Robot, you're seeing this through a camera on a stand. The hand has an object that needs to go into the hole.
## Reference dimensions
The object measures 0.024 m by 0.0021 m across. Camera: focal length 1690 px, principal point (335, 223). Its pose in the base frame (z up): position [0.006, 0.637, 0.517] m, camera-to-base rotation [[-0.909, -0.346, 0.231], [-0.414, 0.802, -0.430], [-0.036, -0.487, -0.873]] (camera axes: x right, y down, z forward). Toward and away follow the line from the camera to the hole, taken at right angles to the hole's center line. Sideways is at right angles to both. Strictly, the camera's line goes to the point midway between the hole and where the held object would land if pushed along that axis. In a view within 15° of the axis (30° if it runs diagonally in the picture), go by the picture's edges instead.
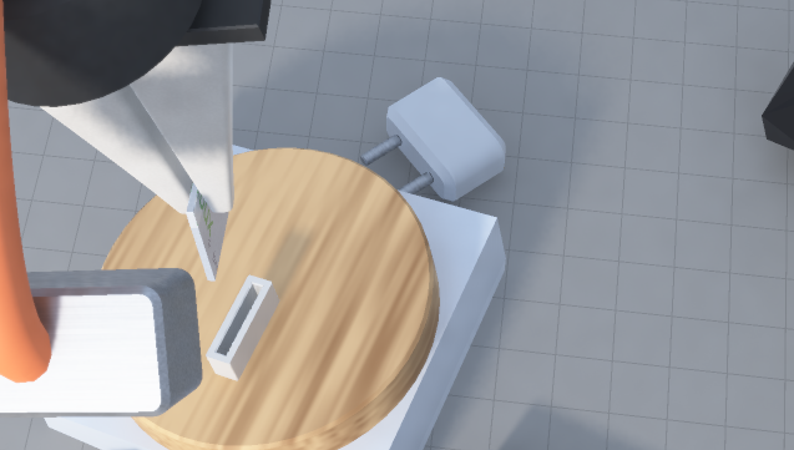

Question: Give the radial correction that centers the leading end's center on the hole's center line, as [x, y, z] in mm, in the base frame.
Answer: [5.7, -0.1, -1.0]
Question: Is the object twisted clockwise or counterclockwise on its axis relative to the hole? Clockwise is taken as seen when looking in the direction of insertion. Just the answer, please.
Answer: counterclockwise
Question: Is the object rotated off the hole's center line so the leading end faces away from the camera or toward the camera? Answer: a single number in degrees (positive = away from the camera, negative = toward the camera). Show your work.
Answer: If it were straight, the object would be seen about 36° from end-on
It's seen about 38° from end-on
Its rear end leans 38 - 36 = 2° away from the camera, so its leading end points toward the camera
Answer: -2
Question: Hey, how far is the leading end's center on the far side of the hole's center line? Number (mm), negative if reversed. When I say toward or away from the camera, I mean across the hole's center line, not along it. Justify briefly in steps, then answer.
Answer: Leading end at (218, 246), hole at (239, 318)
Gap along the axis ≈ 45.0 mm
Pushed straight in, it lands at (255, 324)
Its miss has a component of 12.1 px toward the camera
Scale that way ≈ 2.74 px/mm
Offset = 12.1 / 2.74 = 4.4 mm
Answer: -4.4
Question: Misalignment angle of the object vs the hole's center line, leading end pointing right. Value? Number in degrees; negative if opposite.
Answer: -5
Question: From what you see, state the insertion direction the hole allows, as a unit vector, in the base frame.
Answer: [-0.17, 0.00, -0.98]
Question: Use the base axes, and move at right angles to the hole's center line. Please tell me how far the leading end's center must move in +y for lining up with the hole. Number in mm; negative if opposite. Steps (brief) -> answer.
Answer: Move right ≈ -3.8 mm, along [-0.65, -0.75, 0.12]
Move away from the camera ≈ 4.4 mm, along [0.74, -0.66, -0.13]
y: -3.8 × -0.75 + 4.4 × -0.66 = -0.1 mm
Answer: -0.1
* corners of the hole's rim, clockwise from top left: (252, 283), (262, 286), (225, 354), (215, 351)
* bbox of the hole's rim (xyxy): [215, 283, 262, 354]
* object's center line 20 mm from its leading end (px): (205, 203)
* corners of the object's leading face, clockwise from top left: (221, 212), (229, 212), (215, 281), (208, 281)
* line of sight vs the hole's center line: 33 deg
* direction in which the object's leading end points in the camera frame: [0.12, 0.59, 0.79]
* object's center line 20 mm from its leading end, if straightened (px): (200, 207)
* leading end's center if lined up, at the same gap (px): (201, 240)
